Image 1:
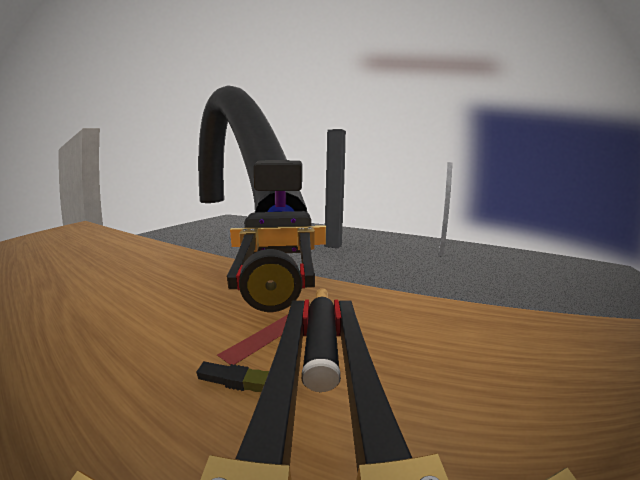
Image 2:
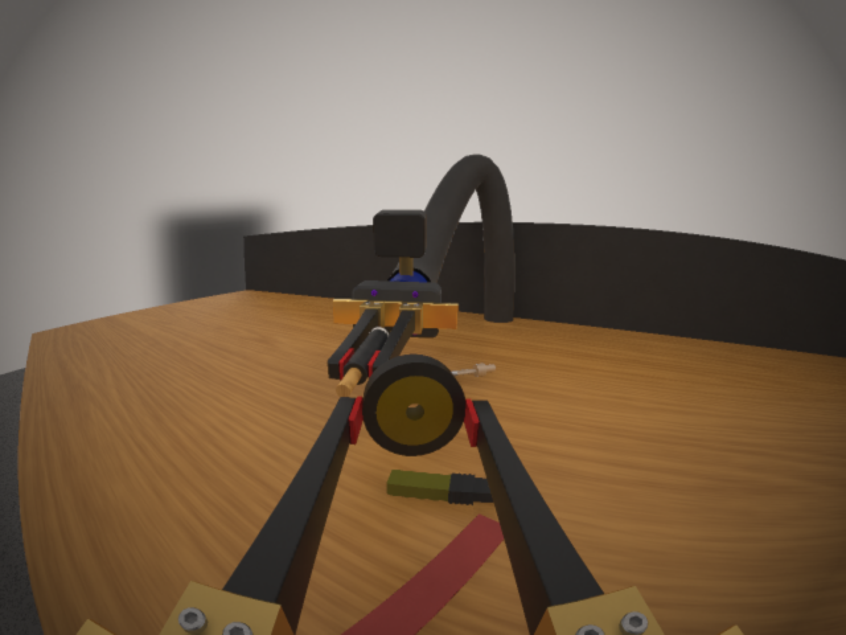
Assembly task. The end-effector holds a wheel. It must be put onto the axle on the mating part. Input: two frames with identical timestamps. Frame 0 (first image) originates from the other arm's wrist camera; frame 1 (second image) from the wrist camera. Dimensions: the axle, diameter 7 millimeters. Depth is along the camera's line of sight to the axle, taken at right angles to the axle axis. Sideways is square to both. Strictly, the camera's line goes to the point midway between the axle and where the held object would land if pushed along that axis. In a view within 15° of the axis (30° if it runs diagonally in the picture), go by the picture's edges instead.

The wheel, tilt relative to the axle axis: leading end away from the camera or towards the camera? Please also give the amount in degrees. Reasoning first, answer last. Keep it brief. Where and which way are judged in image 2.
Leading end at (411, 400)
10 mm back along its center line: (414, 410)
If it were straight, that would be at (408, 412)
The difference has a component of 3.9 px towards the camera
At about 2.17 px/mm, that's 3.9 / 2.17 = 1.8 mm
Its rear end leans asin(1.8 / 10) = 10° that way, so its leading end points away from the camera
Answer: Away, 10 deg

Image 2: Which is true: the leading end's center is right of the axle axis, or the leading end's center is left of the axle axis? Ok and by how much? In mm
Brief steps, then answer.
Leading end at (411, 400), axle at (343, 391)
Gap along the axis ≈ 6.5 mm
Pushed straight on, it lands at (413, 392)
Its miss has a component of 64.7 px right
Scale that way ≈ 2.26 px/mm
Offset = 64.7 / 2.26 = 28.6 mm
Answer: Right, 28.6 mm

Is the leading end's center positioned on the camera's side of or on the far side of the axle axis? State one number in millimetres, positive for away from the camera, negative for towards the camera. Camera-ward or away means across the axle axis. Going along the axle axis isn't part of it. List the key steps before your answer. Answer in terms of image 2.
Image 2: leading end at (411, 400), axle at (343, 391)
Image 1: leading end at (270, 285), axle at (322, 293)
Let g be the gap along the axis, d the offset away from image 2's camera, and s the offset to the right in image 2
s ≈ 28.6 mm
In image 2 it looks -12.8 mm out along the axis: 0.55 g + 0.83 d - 0.14 s = -12.8
In image 1 it looks 4.4 mm out along the axis: 0.38 g - 0.84 d - 0.38 s = 4.4
Solving: g = 6.8 mm, d = -15.1 mm
Answer: -15.1

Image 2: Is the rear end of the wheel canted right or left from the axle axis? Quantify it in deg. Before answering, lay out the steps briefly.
Leading end at (411, 400)
10 mm back along its center line: (414, 410)
If it were straight, that would be at (408, 412)
The difference has a component of 4.4 px right
At about 2.53 px/mm, that's 4.4 / 2.53 = 1.7 mm
Its rear end leans asin(1.7 / 10) = 10° that way, so its leading end points left
Answer: Right, 10 deg
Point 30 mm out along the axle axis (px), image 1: (322, 277)
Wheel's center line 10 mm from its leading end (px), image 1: (270, 279)
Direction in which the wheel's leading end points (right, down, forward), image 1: [0.22, 0.28, -0.94]
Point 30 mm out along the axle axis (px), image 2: (319, 426)
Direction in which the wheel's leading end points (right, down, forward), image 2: [-0.14, -0.17, 0.98]
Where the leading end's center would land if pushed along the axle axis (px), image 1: (269, 289)

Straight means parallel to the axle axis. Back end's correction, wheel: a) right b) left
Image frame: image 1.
a

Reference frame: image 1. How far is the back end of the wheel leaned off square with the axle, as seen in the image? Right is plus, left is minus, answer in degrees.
-14°
